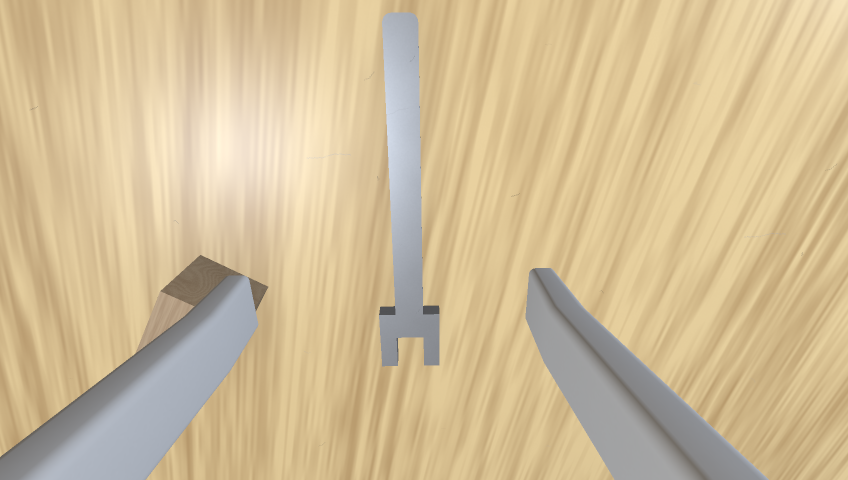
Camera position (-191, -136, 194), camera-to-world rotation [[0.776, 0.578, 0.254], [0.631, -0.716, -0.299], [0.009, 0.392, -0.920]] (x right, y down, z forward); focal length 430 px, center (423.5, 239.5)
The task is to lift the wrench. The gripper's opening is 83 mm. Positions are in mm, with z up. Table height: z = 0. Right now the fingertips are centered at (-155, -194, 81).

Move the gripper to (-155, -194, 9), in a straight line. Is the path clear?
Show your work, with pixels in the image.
Path of the gripper's tip: (390, 299) to (400, 217)
Height above the table: 81 mm to 9 mm
Nothing is in the way.
Answer: Yes
